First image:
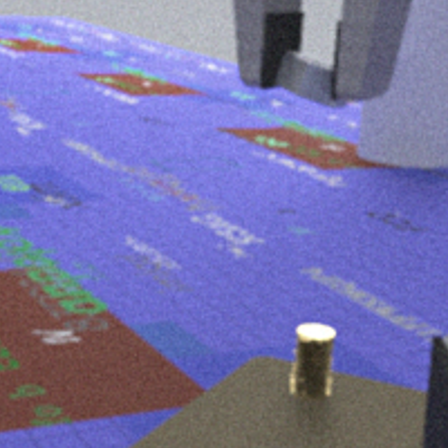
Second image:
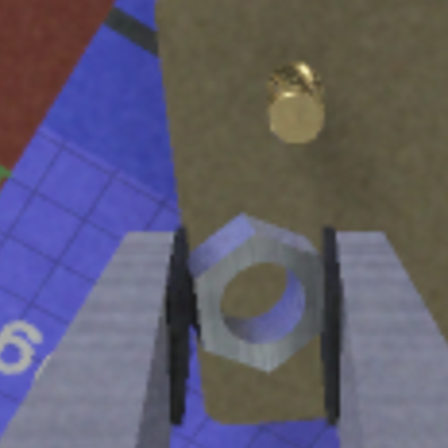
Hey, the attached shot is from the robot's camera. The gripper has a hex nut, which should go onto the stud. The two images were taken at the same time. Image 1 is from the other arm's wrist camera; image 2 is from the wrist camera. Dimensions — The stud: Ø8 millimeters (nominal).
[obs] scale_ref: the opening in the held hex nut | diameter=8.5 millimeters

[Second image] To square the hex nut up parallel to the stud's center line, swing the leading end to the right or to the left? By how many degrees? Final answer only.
Right, 13°
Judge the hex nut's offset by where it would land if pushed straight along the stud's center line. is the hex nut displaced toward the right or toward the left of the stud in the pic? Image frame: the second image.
toward the left
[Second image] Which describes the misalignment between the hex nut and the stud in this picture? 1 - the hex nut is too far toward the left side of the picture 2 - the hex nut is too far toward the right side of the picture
1
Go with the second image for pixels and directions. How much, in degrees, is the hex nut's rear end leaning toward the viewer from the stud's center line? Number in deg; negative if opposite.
8
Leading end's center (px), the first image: (309, 97)
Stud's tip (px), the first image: (316, 331)
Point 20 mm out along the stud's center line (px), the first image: (325, 236)
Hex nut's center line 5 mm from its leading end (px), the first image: (318, 72)
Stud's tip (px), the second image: (296, 119)
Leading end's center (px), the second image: (248, 280)
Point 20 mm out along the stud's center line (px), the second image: (300, 176)
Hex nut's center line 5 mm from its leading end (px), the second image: (258, 297)
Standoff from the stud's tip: 46.5 mm
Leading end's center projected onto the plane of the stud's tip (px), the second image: (252, 120)
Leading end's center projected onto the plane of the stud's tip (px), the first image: (289, 325)
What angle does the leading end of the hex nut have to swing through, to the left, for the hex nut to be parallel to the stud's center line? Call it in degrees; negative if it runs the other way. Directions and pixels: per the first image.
-15
